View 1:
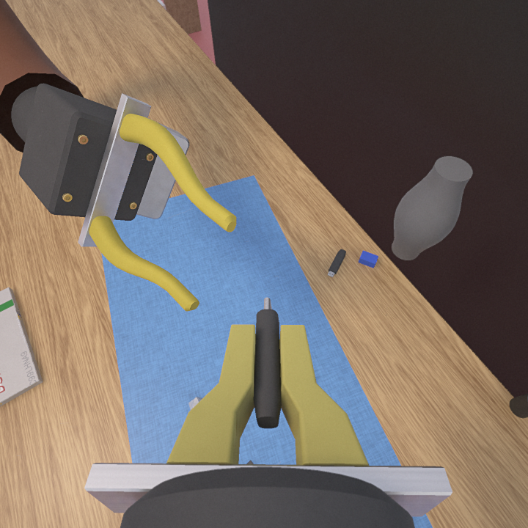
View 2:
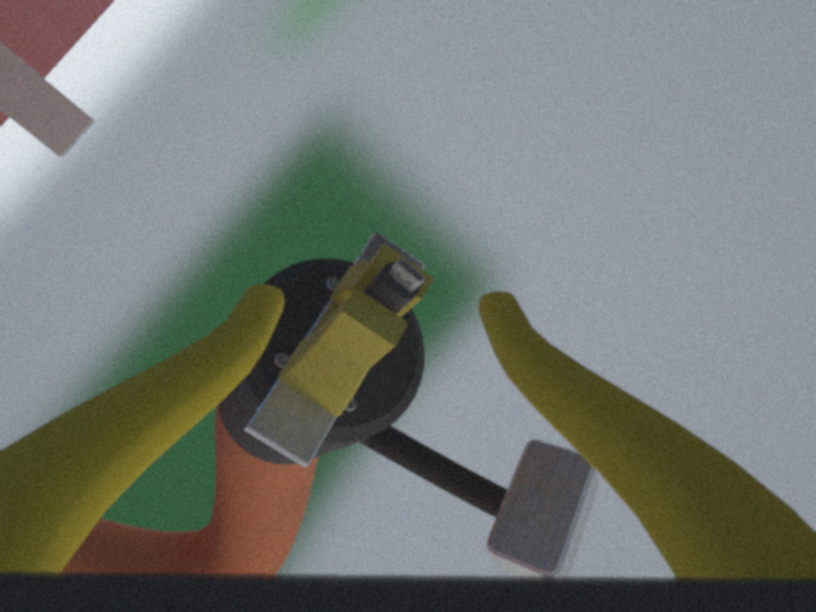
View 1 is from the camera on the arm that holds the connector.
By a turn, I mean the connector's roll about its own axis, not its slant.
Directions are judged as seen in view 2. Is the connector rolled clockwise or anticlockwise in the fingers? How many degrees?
Clockwise, 7 degrees

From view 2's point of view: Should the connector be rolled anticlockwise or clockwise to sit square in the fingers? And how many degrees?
Anticlockwise, 7 degrees

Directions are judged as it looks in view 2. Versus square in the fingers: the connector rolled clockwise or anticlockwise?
Clockwise

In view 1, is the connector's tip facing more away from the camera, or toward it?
Away

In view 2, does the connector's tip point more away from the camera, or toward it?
Toward
